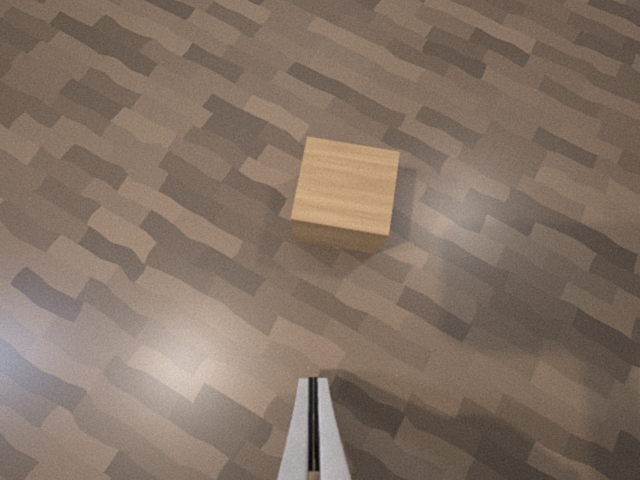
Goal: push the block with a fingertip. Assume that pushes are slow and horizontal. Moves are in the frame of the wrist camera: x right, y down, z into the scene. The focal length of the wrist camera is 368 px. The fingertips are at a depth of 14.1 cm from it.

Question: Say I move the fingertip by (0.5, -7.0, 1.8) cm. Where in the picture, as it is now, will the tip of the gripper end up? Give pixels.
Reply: (325, 210)

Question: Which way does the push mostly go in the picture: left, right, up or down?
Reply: up

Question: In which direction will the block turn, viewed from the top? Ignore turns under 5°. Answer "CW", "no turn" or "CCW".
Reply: CW
